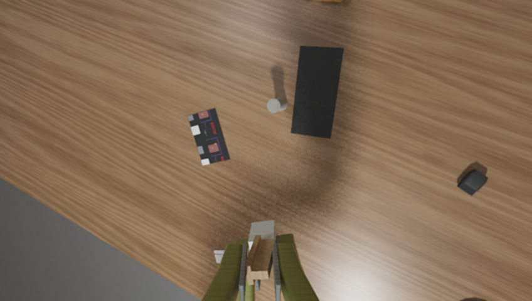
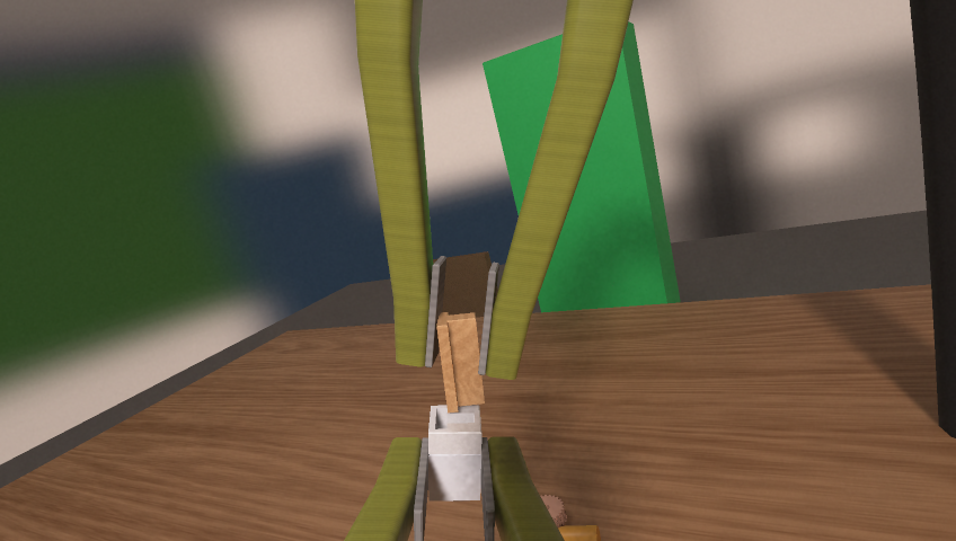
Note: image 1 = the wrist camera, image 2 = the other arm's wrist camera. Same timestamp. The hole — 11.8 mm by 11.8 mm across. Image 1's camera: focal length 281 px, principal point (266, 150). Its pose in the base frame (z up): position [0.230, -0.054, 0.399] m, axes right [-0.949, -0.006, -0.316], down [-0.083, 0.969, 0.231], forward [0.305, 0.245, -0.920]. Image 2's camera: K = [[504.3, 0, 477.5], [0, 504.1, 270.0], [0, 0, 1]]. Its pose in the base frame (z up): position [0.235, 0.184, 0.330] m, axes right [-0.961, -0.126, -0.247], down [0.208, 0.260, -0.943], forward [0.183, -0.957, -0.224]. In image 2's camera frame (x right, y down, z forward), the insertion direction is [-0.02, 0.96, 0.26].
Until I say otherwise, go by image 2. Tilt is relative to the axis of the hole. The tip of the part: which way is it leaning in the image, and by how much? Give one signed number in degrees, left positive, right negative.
-7°
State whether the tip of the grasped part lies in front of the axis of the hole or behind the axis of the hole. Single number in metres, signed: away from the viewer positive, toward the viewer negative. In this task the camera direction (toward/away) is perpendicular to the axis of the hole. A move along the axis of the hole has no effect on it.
0.0067
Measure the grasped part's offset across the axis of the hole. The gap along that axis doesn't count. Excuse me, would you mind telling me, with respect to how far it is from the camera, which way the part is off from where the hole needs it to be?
Too far from the camera
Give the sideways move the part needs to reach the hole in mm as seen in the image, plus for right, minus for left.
-3.4 mm
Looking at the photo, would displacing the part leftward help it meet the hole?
Yes
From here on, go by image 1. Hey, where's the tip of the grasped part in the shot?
(266, 242)
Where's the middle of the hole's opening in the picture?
(262, 251)
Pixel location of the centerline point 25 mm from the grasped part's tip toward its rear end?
(258, 270)
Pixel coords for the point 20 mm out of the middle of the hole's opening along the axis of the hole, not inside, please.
(260, 273)
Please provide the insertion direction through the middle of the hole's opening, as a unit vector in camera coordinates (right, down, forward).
[0.05, -0.24, 0.97]
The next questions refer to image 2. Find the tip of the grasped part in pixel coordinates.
(466, 402)
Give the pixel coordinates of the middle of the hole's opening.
(455, 418)
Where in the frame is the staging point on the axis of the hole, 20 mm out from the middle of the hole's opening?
(455, 358)
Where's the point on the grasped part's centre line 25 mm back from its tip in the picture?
(457, 329)
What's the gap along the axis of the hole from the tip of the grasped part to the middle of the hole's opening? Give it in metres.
0.0016 m
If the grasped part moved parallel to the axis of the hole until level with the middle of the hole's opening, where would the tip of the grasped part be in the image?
(466, 406)
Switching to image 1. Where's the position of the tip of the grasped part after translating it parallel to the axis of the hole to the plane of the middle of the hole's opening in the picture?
(266, 241)
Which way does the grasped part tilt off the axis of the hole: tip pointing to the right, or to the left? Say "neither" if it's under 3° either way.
Right
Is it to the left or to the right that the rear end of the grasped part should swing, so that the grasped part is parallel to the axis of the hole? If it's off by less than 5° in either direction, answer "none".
Right
